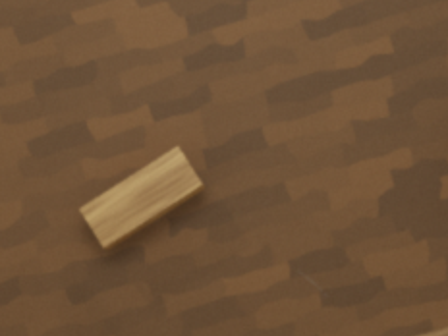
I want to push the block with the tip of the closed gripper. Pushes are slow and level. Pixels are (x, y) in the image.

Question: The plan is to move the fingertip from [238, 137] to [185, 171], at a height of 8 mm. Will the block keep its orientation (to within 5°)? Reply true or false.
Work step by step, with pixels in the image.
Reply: In the image, it goes mostly left.
The center of mass is at [142, 198].
The push's line passes through the center of mass.
Pushing left, through the center of mass, slides it with almost no turn.
Answer: true
